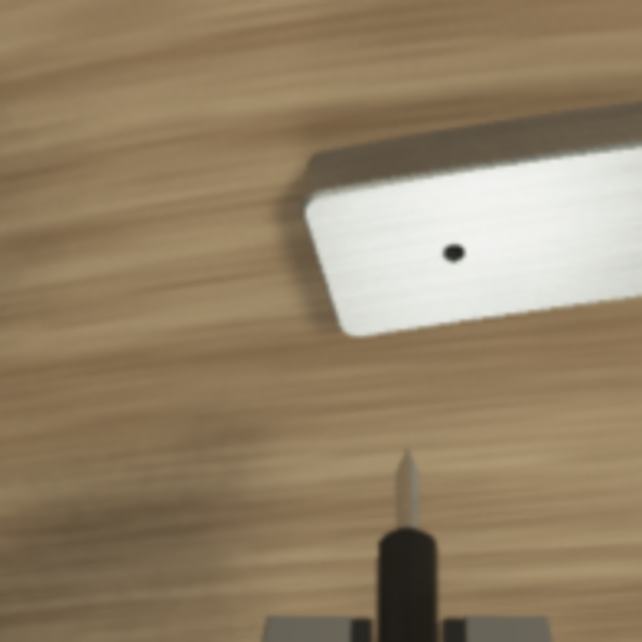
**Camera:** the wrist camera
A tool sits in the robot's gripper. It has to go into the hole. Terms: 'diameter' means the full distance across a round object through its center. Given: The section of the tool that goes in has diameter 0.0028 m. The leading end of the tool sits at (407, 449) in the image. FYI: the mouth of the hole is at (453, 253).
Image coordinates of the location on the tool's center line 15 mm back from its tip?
(407, 537)
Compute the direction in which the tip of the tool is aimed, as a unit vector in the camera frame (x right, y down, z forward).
[0.00, -0.81, 0.59]
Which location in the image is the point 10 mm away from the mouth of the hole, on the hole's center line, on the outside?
(455, 293)
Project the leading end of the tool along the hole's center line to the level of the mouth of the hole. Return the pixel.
(407, 245)
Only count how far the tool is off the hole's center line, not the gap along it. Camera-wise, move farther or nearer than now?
Farther
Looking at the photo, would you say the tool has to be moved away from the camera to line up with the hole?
Yes
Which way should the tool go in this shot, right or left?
It should go right.
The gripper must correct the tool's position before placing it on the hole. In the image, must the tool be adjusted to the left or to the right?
To the right
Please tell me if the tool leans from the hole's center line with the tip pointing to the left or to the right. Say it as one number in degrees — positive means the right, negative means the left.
0
